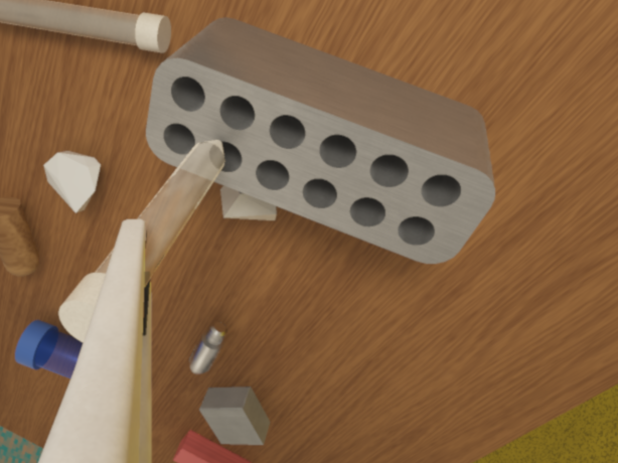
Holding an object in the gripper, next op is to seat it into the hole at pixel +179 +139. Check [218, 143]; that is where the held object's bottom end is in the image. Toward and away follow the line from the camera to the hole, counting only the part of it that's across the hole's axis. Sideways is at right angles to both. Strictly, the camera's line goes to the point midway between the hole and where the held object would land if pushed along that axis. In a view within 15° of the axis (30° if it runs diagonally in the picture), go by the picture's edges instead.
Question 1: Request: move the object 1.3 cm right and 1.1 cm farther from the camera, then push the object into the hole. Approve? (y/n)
No. That move goes the wrong way. Move the object 1.3 cm left and 1.1 cm farther from the camera. Then slide it straight in.
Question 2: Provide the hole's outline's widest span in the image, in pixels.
35
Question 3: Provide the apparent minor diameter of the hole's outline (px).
28
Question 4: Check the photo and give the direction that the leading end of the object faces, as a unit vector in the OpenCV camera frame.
[0.28, -0.58, 0.77]
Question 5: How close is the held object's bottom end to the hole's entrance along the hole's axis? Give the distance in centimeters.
0.1 cm
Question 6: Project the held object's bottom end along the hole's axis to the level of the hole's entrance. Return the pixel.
[219, 142]
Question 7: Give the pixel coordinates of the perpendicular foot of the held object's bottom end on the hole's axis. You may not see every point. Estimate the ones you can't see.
[178, 140]
